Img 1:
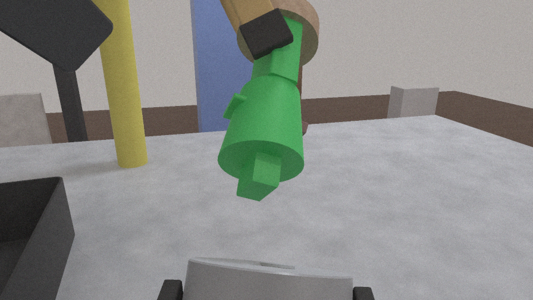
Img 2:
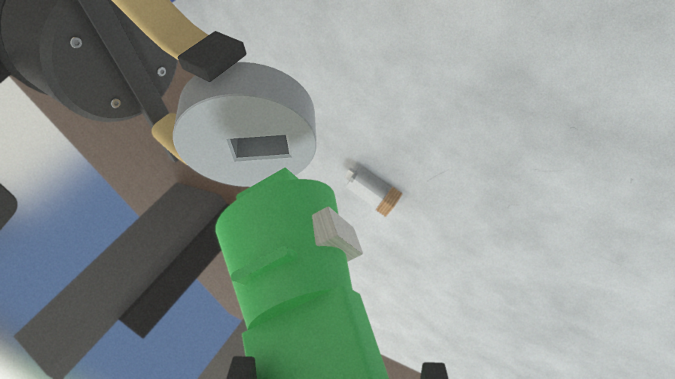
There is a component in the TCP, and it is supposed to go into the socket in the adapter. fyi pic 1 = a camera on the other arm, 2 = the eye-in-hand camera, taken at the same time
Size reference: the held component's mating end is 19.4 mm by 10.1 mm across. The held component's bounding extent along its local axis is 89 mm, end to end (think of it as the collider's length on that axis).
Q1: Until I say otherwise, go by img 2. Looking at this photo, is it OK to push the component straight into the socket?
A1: No. Swing the component's tail end 12° left and 2° farther from the camera, pivoting on its leading end. Twist it 25° clockwise, as seen from its tail end. Shift the component 3.4 mm left and 10.6 mm farther from the camera. Then push it straight in.
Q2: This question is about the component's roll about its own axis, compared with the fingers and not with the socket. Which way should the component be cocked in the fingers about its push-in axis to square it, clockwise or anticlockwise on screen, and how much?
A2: clockwise, 27°
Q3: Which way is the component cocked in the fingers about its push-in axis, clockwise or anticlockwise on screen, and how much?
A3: anticlockwise, 27°
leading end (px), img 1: (256, 191)
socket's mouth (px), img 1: (275, 265)
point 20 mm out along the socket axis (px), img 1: (280, 206)
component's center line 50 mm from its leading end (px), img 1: (270, 87)
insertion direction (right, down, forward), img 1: [-0.10, 0.96, -0.27]
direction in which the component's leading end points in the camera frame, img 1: [-0.12, 0.87, -0.47]
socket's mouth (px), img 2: (260, 148)
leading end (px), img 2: (269, 187)
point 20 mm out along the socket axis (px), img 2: (258, 192)
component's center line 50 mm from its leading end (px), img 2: (307, 336)
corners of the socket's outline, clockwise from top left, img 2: (229, 140), (285, 136), (289, 156), (236, 159)
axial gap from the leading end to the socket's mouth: 25.2 mm
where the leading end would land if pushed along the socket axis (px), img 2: (270, 129)
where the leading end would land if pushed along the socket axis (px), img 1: (248, 261)
